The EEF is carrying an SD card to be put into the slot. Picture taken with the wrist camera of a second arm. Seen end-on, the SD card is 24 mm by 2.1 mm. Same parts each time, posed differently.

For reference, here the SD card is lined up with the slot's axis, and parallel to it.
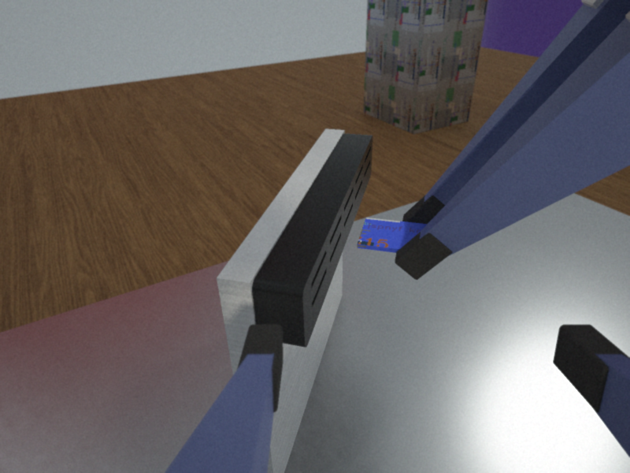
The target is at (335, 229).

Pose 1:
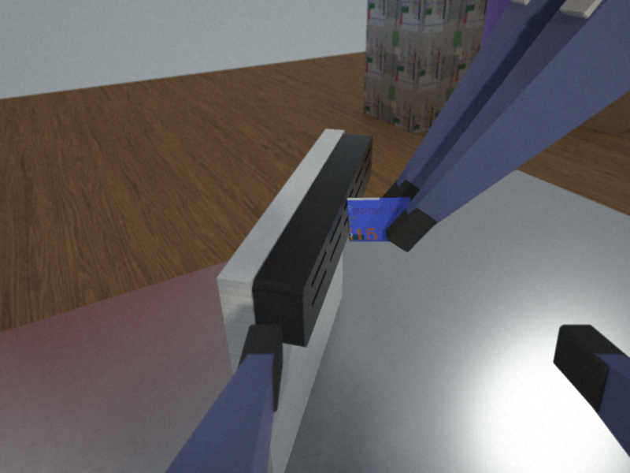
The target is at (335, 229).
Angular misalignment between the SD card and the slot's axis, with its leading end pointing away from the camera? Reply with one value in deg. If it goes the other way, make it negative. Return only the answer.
-14
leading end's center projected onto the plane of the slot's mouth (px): (342, 218)
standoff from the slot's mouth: 0.30 cm

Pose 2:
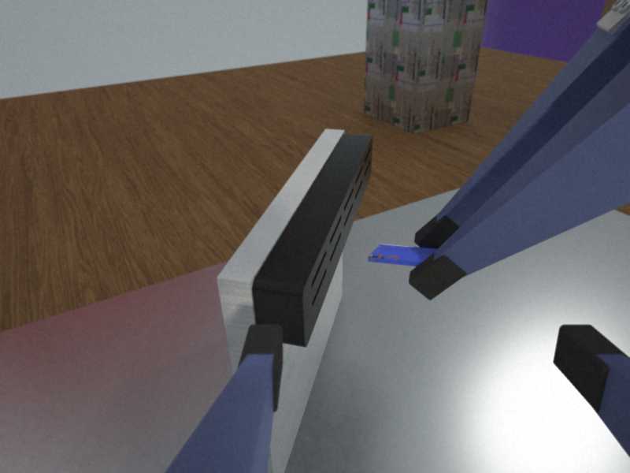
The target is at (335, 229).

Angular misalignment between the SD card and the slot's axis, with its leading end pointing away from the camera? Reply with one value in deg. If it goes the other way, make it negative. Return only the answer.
8
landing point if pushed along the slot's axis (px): (335, 247)
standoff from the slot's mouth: 1.84 cm
